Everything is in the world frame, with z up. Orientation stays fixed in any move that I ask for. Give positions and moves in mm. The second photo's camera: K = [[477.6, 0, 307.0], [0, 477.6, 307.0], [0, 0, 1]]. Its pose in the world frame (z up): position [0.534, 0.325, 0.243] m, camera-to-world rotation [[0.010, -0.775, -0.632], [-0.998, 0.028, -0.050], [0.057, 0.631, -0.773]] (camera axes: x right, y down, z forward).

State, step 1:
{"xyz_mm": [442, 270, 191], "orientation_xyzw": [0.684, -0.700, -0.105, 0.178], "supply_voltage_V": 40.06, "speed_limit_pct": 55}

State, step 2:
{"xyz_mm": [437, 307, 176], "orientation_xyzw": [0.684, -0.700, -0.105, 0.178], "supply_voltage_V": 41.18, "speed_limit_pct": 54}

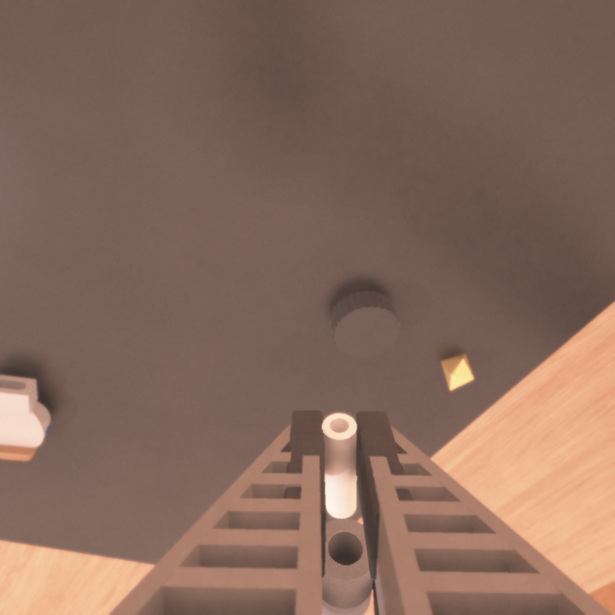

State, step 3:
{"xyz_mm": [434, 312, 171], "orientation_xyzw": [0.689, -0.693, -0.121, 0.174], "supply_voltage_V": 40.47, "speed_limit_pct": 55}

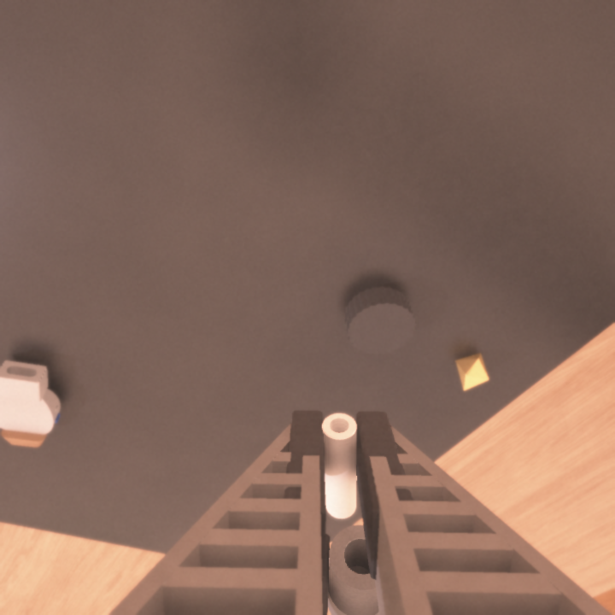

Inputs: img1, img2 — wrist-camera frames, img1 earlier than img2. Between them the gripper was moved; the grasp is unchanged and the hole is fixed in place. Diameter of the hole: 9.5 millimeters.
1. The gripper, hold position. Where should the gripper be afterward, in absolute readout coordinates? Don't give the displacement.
[434, 312, 171]
